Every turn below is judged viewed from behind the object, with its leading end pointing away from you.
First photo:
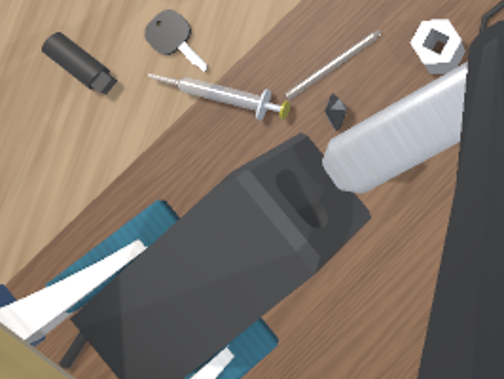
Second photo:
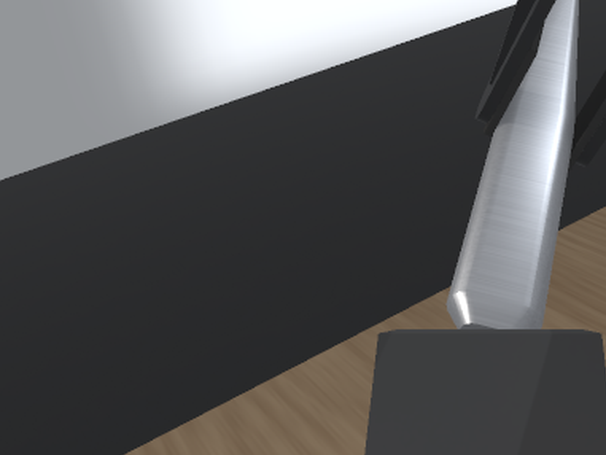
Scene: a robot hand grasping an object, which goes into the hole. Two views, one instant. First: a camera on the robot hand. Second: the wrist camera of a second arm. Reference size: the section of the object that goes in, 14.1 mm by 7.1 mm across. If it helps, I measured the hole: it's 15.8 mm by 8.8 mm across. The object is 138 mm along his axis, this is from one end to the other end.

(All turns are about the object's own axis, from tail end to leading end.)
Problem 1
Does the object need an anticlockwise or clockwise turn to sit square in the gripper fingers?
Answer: Anticlockwise

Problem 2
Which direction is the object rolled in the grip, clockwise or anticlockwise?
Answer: Clockwise
